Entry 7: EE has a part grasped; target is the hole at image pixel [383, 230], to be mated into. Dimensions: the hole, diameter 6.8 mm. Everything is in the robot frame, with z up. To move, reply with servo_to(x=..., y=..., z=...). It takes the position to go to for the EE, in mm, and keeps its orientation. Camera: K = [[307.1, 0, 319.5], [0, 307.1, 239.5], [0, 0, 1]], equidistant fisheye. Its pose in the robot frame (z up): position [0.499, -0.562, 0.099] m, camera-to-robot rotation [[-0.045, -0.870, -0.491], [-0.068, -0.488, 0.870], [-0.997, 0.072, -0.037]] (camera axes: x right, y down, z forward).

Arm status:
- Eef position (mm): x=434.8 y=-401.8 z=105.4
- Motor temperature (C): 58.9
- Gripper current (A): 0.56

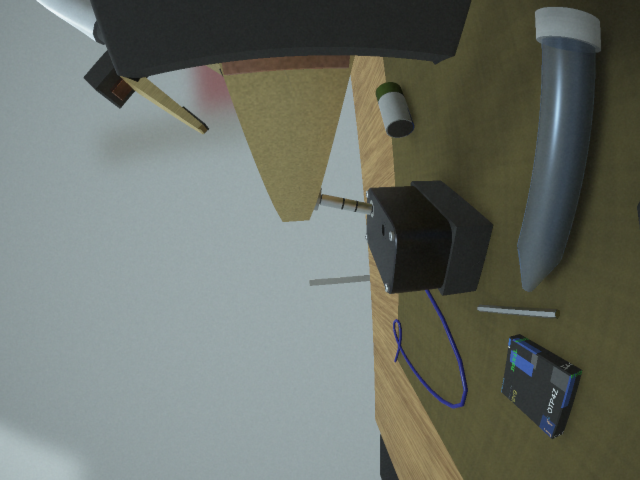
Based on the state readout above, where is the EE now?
x=434.8 y=-401.8 z=105.4
